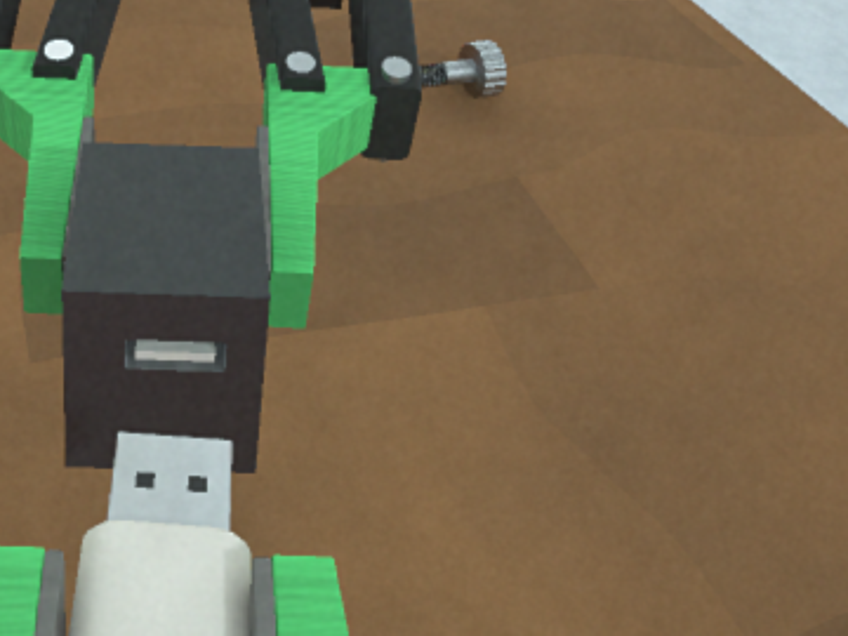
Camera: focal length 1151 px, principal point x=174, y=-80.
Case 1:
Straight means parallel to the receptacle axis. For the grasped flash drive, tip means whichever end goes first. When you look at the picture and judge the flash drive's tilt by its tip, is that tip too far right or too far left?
The tip is too far right.
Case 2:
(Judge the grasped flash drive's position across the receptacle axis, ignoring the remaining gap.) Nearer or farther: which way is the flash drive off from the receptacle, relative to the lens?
Nearer
